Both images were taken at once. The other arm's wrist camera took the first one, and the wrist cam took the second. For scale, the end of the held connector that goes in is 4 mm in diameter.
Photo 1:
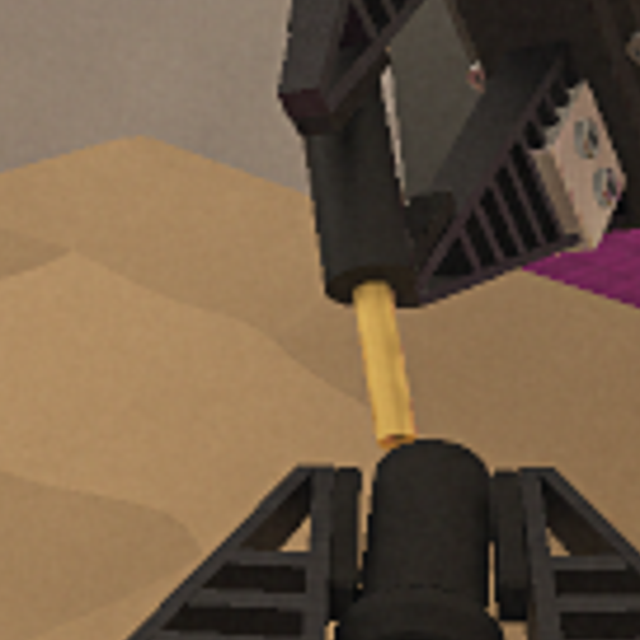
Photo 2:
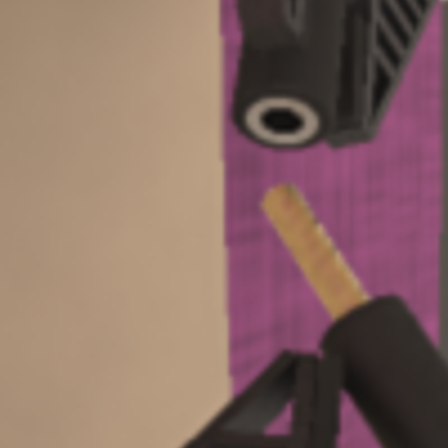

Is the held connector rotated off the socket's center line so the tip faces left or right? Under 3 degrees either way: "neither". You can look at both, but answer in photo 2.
left

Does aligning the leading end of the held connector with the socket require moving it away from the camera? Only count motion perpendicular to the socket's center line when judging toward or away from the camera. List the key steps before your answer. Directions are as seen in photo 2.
Photo 2: tip at x=276, y=193, socket at x=282, y=121
Photo 1: tip at x=398, y=446, socket at x=432, y=480
Let g be the gap along the axis, d the offset away from photo 2's camera, and s the offset to the right in photo 2
s ≈ 0.3 mm
In photo 2 it looks 7.5 mm out along the axis: 0.78 g + 0.63 d = 7.5
In photo 1 it looks 3.1 mm out along the axis: 0.67 g - 0.37 d + 0.64 s = 3.1
Solving: g = 6.5 mm, d = 3.9 mm
So: no
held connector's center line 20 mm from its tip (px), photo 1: x=368, y=268
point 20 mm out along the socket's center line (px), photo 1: x=441, y=353
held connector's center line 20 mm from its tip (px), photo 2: x=373, y=342
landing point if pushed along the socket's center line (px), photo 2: x=282, y=144
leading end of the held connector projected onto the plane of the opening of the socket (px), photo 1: x=393, y=490
